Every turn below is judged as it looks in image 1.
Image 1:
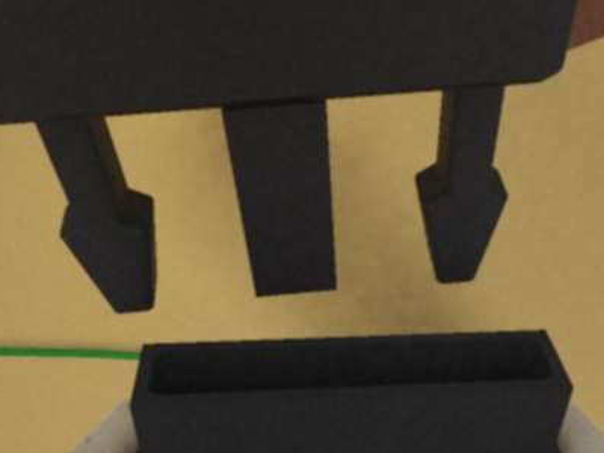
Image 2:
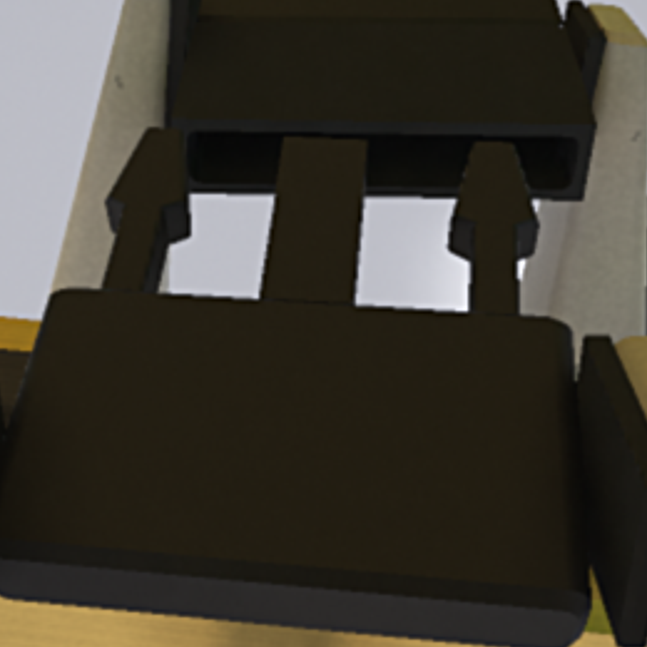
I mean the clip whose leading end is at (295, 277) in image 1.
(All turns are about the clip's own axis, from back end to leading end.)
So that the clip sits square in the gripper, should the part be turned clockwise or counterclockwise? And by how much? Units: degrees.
Clockwise, 2 degrees

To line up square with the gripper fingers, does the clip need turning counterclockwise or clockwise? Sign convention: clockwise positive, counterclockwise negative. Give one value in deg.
2

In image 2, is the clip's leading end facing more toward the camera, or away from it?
Away
